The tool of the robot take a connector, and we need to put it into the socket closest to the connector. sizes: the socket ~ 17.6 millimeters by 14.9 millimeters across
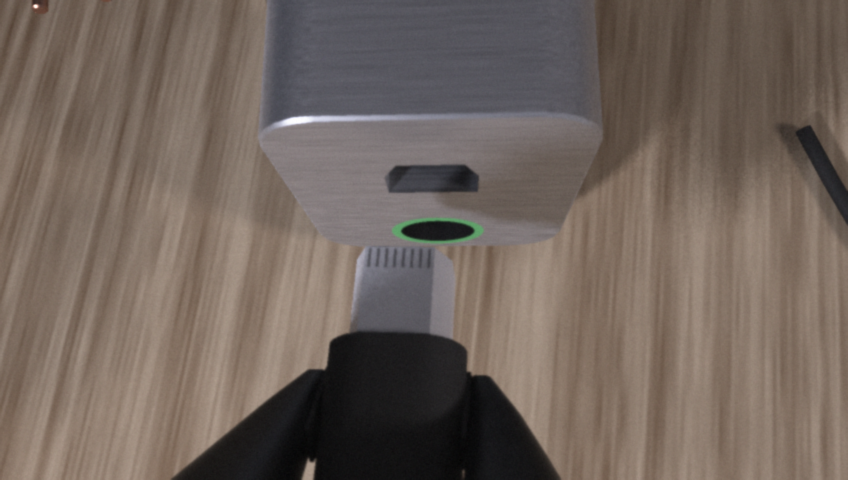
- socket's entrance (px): (431, 179)
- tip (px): (405, 262)
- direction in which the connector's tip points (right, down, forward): [0.06, -0.91, 0.41]
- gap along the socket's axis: 16 mm
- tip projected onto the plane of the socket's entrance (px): (406, 175)

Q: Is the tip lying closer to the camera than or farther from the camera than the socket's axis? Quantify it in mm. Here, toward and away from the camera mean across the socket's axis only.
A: 2 mm closer

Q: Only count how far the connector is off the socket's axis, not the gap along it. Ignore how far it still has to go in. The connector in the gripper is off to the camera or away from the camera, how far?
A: To the camera, 2 mm.

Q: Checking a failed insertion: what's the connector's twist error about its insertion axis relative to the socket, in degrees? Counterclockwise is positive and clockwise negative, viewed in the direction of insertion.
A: 3°

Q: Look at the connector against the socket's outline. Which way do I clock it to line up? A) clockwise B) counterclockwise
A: A

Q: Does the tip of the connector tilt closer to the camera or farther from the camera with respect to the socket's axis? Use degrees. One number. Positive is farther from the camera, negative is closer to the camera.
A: 9

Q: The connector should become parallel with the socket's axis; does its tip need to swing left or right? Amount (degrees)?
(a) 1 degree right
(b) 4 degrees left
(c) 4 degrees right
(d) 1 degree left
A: b

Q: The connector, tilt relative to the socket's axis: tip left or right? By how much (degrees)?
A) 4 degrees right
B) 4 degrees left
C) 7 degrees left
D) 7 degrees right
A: A
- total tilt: 10 degrees
